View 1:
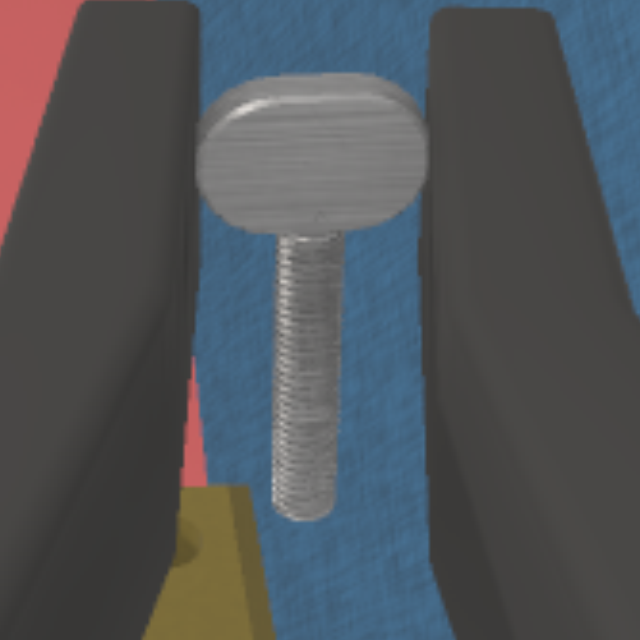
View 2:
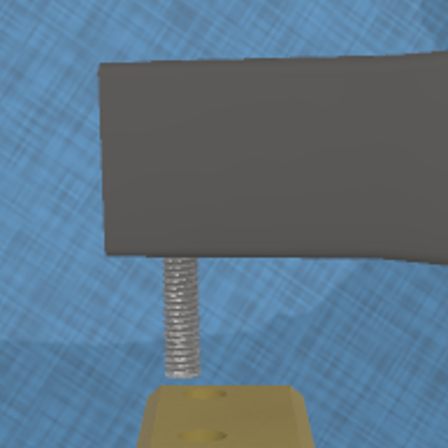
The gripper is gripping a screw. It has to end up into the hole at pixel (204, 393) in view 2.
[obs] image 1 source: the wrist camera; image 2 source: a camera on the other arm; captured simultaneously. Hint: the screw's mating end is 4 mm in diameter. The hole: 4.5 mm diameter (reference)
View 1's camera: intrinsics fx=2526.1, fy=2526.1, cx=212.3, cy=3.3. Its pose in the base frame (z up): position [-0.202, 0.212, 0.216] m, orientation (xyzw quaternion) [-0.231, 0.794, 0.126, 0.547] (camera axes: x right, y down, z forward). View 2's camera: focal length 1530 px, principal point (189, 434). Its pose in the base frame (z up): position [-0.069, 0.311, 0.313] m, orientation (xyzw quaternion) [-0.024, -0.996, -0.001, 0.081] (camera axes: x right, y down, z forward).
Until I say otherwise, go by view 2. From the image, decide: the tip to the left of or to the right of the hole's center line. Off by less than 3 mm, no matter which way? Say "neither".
neither

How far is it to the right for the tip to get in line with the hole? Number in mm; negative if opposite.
+2

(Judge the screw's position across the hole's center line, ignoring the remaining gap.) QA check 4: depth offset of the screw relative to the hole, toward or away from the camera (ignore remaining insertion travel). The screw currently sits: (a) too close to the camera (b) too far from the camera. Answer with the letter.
b

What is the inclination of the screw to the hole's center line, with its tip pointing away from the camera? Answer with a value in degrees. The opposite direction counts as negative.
0
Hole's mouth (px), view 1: (165, 541)
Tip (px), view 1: (303, 500)
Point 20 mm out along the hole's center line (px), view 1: (161, 275)
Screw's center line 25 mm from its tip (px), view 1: (312, 160)
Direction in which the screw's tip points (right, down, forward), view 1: [0.00, 0.86, 0.51]
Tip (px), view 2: (183, 374)
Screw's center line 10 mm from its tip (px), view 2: (180, 280)
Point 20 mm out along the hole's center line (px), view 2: (203, 192)
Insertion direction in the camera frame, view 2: [0.01, 0.97, 0.24]
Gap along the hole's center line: 0 mm
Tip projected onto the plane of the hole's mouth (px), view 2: (183, 376)
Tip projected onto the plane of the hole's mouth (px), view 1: (303, 502)

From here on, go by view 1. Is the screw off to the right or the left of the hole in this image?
The right

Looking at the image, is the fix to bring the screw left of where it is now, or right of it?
The fix is to bring it left.

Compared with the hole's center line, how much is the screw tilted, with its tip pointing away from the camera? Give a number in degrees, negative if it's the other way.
-1

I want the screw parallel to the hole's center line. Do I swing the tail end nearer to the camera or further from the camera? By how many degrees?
Nearer, 1 degree
